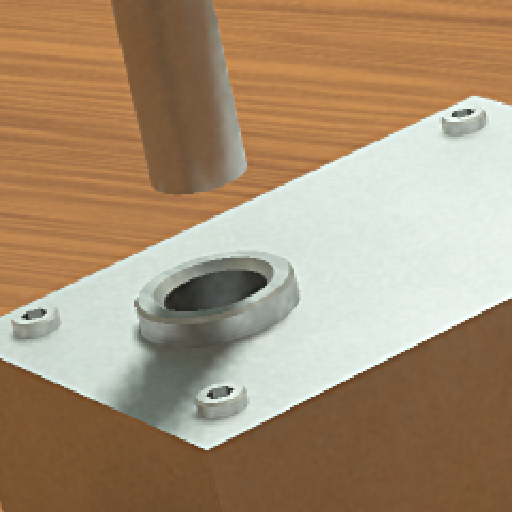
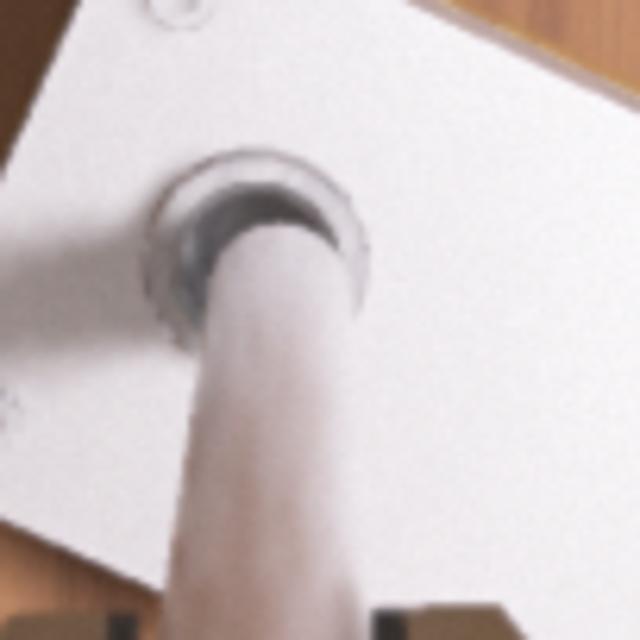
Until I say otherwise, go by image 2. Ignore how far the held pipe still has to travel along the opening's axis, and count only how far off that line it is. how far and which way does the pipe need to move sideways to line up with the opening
2 mm left
